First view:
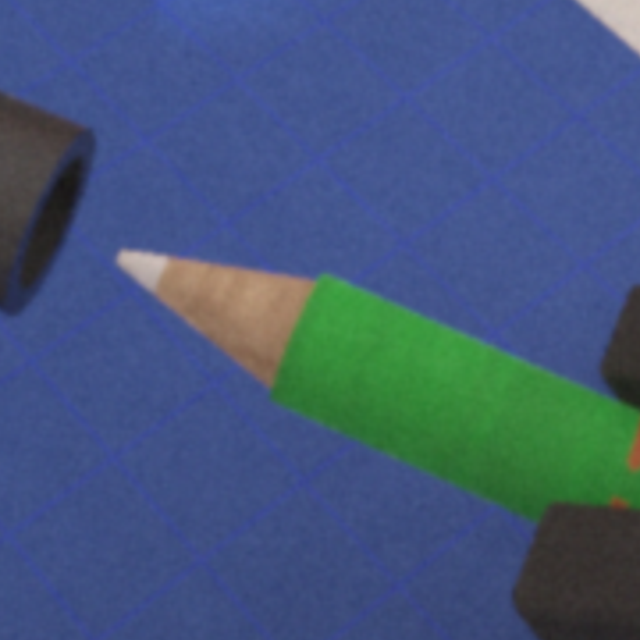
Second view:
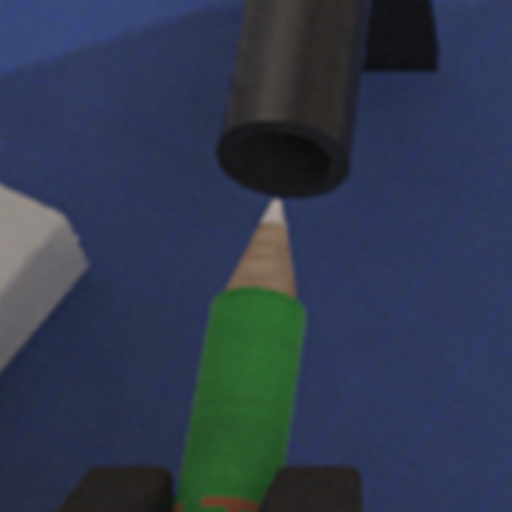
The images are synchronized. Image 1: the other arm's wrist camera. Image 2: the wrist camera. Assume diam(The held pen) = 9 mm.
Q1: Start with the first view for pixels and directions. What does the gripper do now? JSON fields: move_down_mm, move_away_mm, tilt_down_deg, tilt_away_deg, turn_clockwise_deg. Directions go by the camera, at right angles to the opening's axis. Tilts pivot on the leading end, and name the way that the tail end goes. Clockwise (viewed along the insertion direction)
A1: {"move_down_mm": -0.3, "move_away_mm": -0.2, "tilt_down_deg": 0, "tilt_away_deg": 0, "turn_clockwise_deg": 0}
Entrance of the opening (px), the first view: (52, 222)
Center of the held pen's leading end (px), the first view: (119, 256)
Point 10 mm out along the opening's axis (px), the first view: (188, 282)
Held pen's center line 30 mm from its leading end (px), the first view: (553, 452)
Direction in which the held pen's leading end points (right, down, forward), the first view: [-0.88, -0.36, 0.30]
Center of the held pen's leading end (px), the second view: (276, 203)
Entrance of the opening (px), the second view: (283, 160)
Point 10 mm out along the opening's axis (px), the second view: (271, 241)
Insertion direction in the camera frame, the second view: [-0.02, -0.81, 0.58]
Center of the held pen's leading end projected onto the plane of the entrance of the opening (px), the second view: (282, 162)
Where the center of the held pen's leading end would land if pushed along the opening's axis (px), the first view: (51, 226)
